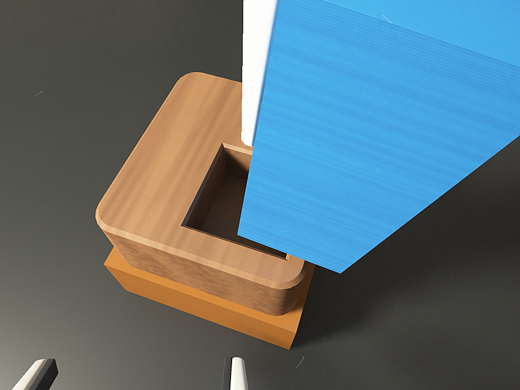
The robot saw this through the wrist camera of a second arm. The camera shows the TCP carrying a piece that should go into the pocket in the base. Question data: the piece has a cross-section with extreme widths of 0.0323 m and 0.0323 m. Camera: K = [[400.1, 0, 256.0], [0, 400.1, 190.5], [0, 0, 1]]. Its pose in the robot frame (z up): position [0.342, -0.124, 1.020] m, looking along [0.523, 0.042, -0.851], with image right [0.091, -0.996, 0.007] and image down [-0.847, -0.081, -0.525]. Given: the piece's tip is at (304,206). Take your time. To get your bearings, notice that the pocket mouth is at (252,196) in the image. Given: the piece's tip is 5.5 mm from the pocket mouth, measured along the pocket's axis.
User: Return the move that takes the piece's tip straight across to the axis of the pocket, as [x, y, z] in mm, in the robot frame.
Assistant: [5.5, 16.8, 0.0]

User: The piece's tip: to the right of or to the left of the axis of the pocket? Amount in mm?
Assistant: 16.9 mm right

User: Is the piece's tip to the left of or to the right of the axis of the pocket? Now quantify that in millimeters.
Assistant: 16.9 mm right

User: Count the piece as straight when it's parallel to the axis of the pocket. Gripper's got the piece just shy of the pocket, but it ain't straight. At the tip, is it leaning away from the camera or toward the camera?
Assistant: Away

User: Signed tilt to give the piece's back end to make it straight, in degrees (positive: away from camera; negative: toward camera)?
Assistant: +7°

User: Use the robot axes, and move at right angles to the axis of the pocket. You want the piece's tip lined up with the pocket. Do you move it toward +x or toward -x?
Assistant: +x

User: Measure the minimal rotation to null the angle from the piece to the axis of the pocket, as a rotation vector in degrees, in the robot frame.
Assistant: [-6, 7, 0]

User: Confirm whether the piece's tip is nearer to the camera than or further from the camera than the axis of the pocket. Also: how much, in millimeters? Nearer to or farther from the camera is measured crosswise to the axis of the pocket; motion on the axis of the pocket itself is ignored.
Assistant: 5.1 mm nearer

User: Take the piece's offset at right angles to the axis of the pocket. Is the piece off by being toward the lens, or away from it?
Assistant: Toward the lens, 5.1 mm.

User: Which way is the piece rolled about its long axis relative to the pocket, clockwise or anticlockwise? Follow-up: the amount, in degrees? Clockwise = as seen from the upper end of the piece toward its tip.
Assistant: 0°

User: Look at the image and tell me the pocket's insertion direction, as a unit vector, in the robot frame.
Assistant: [0.00, 0.00, -1.00]

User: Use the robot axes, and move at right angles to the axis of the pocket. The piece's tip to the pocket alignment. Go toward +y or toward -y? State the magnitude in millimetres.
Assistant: 16.8 mm +y

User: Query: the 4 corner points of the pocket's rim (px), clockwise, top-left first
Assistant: (223,145), (314,171), (285,256), (184,224)

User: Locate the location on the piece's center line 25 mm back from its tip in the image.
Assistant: (324,170)

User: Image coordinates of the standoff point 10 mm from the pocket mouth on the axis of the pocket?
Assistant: (252,180)

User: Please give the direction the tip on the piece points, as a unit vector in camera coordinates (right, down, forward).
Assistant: [-0.10, 0.41, 0.91]

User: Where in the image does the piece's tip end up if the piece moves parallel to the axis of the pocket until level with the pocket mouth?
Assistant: (302,215)

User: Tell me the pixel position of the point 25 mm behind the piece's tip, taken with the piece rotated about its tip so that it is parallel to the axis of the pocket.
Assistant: (314,159)

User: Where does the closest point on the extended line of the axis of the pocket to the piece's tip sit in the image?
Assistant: (252,187)
